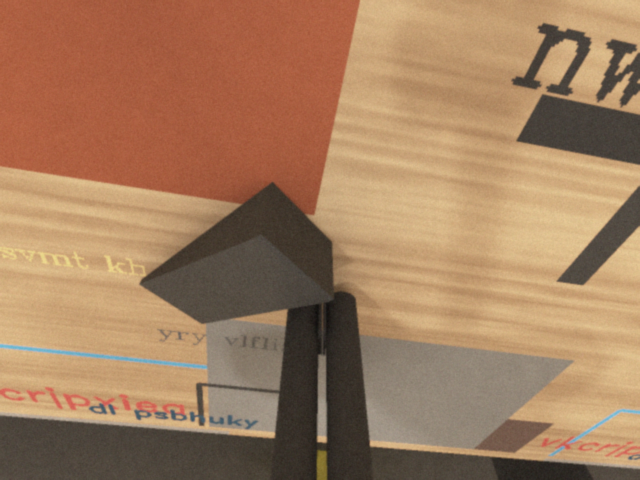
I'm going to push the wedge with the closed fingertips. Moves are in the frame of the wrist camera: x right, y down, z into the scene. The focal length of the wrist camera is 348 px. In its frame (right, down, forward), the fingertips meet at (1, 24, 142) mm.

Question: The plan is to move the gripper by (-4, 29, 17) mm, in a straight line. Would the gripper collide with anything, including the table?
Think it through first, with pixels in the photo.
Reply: Path of the gripper's tip: (322, 299) to (312, 355)
Height above the table: 6 mm to 10 mm
Nothing is in the way.
Answer: No.

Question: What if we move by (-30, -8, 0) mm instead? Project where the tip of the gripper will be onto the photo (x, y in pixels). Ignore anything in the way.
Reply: (249, 280)
